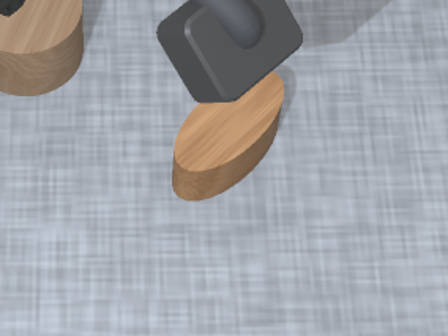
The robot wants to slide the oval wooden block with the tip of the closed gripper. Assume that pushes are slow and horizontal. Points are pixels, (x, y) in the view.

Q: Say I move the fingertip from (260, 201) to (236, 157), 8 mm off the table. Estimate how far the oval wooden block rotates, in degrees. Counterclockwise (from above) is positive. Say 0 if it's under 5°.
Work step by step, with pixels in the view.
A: In the view, it goes mostly up.
The center of mass is at (227, 135). Projected to the push's height, it's at (226, 142).
The push's line passes through the center of mass.
Pushing up, through the center of mass, slides it with almost no turn.
Answer: 0
